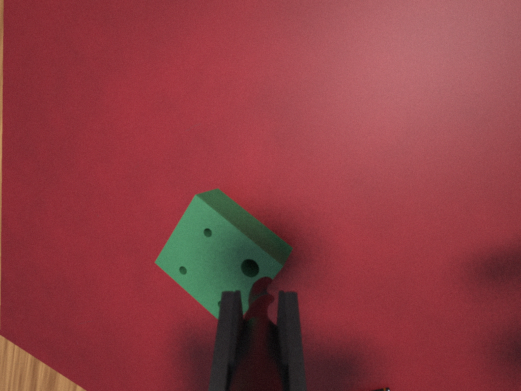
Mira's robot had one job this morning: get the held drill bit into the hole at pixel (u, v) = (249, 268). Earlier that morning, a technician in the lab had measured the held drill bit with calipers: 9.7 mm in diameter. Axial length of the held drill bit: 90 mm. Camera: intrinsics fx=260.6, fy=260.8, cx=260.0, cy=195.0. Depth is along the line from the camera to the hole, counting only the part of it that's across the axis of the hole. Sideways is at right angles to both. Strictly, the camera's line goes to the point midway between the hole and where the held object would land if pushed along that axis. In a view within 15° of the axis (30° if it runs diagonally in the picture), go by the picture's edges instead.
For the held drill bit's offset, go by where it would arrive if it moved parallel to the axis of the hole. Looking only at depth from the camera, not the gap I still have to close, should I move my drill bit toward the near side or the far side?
Toward the far side.
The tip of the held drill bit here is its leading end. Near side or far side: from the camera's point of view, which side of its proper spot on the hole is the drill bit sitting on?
Near side
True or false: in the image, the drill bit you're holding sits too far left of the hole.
False
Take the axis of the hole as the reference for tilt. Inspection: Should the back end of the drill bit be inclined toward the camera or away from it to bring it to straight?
The back end should be inclined 20° away from the camera.
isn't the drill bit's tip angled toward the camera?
no
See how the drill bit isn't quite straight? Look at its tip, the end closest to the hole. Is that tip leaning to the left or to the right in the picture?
Left
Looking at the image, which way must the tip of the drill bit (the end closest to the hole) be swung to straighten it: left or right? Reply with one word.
right
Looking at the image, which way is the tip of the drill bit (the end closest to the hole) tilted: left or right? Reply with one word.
left
